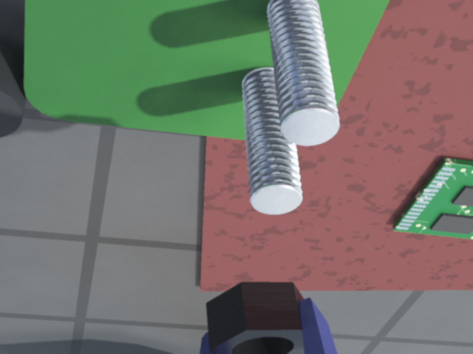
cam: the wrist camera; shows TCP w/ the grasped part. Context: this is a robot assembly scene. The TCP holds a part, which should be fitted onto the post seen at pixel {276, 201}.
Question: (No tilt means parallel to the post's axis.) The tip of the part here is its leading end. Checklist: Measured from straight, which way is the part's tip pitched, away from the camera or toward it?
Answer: The tip is pitched 2° toward the camera.
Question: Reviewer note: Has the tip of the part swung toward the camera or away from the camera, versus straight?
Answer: The tip has swung 2° toward the camera.
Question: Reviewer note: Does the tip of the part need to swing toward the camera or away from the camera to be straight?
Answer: The tip needs to swing 2° away from the camera.
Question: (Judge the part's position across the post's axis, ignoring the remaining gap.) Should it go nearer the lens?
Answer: Yes
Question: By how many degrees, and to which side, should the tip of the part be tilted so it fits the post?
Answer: 3° to the right
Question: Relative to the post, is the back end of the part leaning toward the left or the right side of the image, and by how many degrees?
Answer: Toward the right side, 3 degrees
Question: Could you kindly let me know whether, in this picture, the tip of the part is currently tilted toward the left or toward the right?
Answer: The tip is tilted toward the left.
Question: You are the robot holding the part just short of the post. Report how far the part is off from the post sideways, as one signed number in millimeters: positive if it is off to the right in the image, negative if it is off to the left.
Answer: -5 mm
